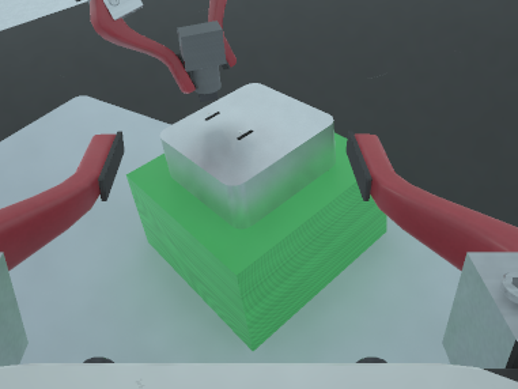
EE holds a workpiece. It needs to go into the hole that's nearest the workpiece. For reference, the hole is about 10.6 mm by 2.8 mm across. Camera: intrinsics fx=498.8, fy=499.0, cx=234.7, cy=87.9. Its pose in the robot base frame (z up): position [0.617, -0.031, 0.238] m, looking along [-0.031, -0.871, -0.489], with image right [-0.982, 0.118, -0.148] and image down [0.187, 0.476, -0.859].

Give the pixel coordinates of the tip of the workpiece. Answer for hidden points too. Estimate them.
(209, 99)
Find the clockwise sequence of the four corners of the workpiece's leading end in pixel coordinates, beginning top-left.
(200, 100), (217, 96), (217, 98), (201, 102)
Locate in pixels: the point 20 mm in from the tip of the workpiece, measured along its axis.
(204, 68)
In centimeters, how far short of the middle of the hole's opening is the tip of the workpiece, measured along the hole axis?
1.12 cm
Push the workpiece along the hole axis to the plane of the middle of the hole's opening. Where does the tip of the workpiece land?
(212, 116)
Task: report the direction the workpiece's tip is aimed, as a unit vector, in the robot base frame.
[0.06, -0.02, -1.00]
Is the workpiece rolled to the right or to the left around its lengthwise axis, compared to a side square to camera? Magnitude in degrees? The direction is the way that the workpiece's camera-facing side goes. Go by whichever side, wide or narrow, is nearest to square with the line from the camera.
Hard to tell from this view: somewhere between 20° left and 14° right. I'd look again from closer, or from another side.
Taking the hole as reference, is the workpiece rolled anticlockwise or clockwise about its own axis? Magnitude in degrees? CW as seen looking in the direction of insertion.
Unclear from this view: probably between 36° clockwise and 2° clockwise. A closer look or another angle would help.
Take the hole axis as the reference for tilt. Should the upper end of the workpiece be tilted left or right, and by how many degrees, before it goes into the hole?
Left, 3 degrees
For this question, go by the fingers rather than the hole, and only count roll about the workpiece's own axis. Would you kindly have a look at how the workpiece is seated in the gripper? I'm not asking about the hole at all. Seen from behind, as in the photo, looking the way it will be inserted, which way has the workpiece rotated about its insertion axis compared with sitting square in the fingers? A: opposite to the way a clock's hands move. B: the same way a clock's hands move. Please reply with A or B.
B
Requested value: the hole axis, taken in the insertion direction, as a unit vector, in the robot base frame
[0.00, 0.00, -1.00]
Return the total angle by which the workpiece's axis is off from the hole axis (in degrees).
3
